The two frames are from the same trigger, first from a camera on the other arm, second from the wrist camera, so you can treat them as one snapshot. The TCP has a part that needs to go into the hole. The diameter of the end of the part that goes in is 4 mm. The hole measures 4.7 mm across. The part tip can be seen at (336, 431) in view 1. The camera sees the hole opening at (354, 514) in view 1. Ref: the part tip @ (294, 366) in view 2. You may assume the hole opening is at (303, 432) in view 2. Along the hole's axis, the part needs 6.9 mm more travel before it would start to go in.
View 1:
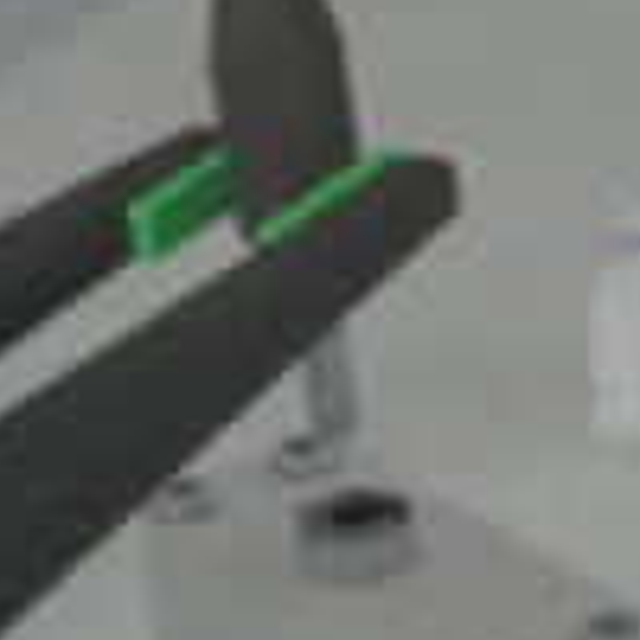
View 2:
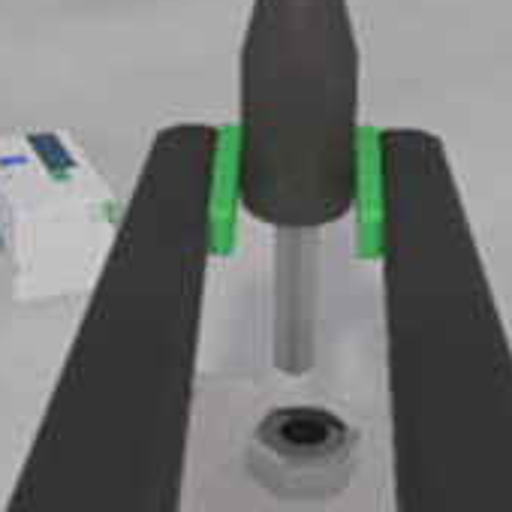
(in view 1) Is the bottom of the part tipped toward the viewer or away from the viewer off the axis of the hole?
away

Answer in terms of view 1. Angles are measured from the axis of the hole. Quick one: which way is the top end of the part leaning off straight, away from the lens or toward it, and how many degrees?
Toward the lens, 2°

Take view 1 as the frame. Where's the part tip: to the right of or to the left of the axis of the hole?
left

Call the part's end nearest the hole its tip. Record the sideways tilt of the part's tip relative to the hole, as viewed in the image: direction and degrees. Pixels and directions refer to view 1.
Right, 4°

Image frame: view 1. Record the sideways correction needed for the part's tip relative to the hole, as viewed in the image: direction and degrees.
Left, 4°
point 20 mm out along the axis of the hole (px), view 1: (335, 279)
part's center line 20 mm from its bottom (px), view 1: (299, 197)
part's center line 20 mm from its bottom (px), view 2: (297, 177)
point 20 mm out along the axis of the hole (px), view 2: (314, 241)
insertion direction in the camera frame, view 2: [-0.05, 0.94, 0.33]
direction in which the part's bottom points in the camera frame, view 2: [-0.01, 0.92, 0.39]
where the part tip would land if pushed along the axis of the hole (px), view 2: (290, 430)
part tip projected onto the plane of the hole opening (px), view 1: (343, 510)
